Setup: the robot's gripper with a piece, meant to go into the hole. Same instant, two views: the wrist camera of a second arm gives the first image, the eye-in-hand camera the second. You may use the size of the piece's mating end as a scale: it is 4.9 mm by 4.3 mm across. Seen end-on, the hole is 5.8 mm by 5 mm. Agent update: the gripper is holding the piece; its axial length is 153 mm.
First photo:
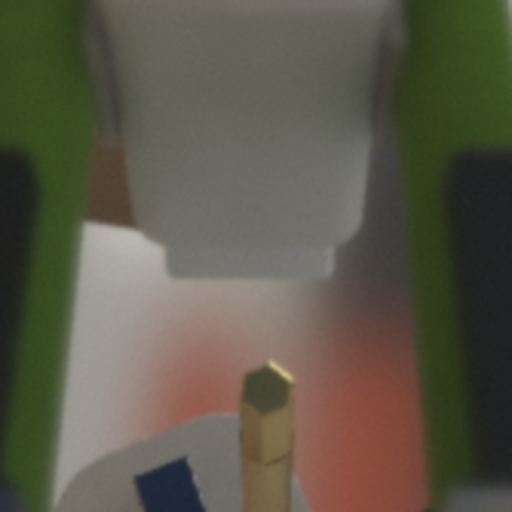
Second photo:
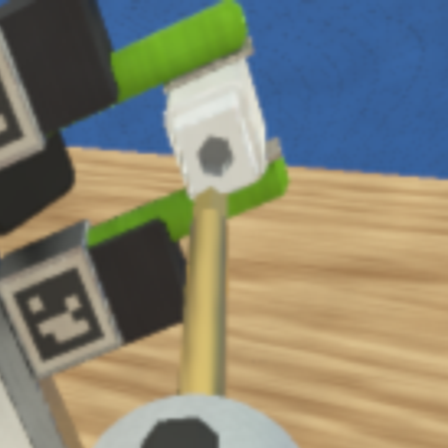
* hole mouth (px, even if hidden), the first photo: (249, 212)
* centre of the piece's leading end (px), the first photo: (266, 389)
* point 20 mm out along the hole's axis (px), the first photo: (251, 344)
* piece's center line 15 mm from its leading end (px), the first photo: (266, 456)
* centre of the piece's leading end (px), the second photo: (210, 206)
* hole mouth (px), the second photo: (215, 156)
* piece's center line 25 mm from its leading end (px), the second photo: (207, 270)
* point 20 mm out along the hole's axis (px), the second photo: (213, 196)
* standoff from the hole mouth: 28.7 mm
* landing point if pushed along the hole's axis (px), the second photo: (213, 147)
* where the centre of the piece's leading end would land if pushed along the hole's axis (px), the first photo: (267, 211)

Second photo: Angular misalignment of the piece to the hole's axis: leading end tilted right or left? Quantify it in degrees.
0.0°

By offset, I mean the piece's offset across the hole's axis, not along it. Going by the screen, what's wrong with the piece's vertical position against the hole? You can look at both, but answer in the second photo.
It's high

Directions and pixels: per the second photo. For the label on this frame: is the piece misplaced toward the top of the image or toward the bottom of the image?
Top

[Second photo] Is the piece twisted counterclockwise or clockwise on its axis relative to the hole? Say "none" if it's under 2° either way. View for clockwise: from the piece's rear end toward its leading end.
clockwise
